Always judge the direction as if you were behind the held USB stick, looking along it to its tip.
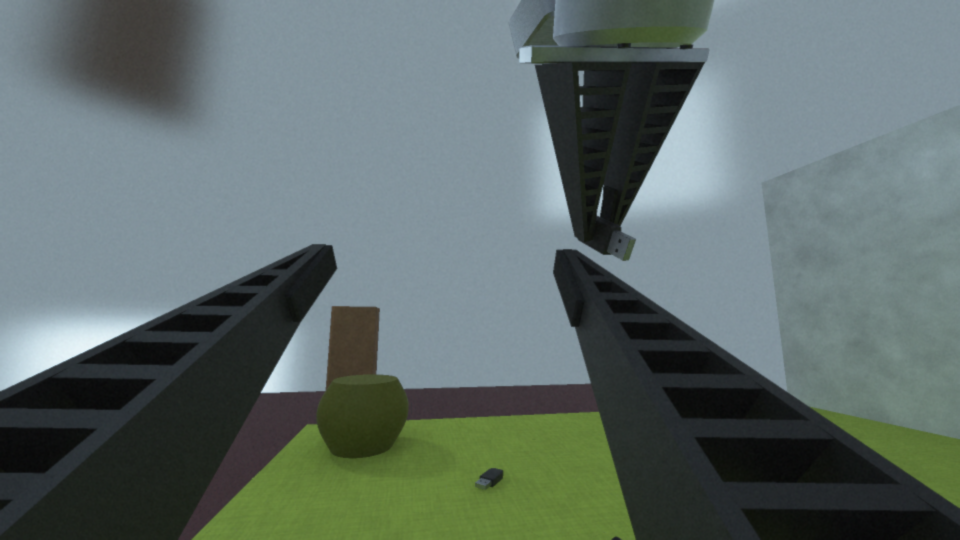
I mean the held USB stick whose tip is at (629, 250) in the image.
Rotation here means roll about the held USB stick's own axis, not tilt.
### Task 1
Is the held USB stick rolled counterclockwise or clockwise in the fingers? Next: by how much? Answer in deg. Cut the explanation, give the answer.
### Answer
10.3° counterclockwise

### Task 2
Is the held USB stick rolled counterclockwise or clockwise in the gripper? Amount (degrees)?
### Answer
10.3° counterclockwise
